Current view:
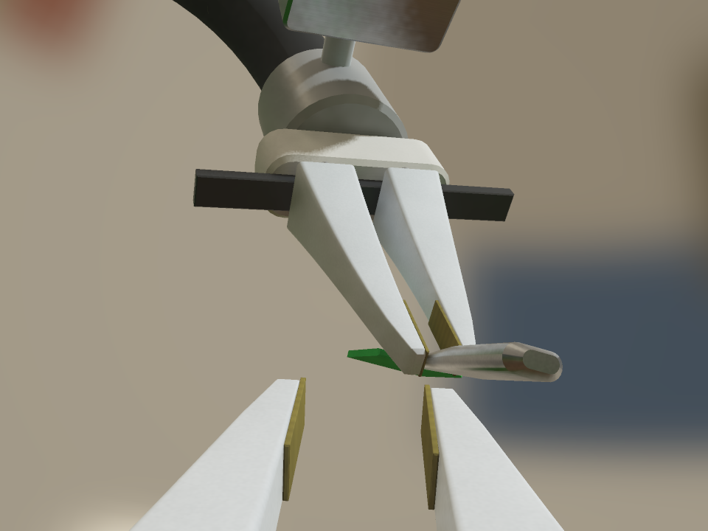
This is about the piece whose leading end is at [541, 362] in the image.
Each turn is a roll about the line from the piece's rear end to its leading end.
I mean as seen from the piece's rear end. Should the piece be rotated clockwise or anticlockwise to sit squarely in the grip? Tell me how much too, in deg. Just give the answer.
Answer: clockwise, 15°

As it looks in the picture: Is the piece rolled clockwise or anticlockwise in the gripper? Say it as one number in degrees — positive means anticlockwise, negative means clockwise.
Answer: -15

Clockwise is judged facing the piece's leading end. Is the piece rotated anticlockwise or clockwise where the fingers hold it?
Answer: clockwise

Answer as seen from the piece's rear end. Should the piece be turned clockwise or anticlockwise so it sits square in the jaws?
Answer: clockwise
